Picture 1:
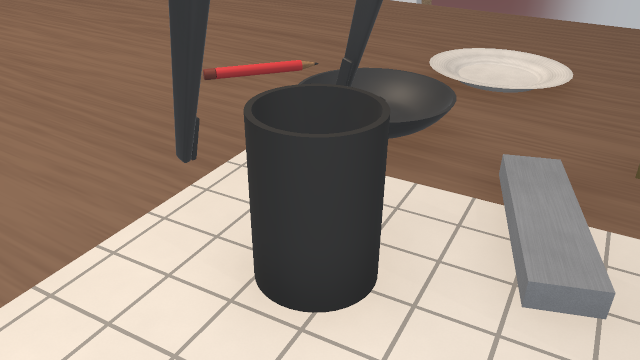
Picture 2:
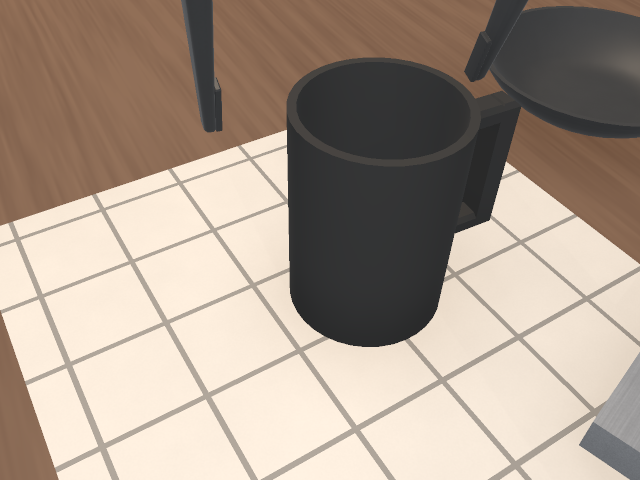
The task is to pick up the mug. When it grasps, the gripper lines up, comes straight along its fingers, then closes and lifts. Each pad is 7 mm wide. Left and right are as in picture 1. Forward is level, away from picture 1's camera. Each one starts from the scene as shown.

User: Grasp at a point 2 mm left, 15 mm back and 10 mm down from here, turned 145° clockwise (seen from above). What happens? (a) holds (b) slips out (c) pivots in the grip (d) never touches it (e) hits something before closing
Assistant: b

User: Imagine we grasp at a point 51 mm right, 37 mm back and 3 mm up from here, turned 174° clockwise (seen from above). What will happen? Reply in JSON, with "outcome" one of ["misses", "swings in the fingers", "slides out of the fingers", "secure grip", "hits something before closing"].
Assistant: {"outcome": "slides out of the fingers"}

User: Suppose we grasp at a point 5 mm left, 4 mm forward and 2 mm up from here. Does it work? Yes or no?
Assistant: No

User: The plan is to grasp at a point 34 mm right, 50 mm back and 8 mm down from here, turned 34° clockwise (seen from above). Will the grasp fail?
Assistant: Yes.

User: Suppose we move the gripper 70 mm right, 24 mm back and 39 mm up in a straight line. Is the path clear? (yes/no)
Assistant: yes

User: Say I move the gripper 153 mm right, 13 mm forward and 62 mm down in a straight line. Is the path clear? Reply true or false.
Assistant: false

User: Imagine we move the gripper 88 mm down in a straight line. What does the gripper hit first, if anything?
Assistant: The mug

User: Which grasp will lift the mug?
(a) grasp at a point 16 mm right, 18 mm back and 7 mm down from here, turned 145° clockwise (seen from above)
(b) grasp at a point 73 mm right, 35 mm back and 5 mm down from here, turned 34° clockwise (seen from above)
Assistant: (a)

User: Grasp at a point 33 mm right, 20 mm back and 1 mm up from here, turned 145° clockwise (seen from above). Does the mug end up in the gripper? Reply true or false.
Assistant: true

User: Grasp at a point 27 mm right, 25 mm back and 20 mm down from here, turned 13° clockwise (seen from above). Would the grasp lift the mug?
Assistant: Yes.

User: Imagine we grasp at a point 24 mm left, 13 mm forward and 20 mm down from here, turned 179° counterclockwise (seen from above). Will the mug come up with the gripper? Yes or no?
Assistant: No

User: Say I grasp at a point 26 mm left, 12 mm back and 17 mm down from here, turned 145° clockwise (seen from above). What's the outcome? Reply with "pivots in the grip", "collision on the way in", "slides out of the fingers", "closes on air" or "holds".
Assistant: closes on air
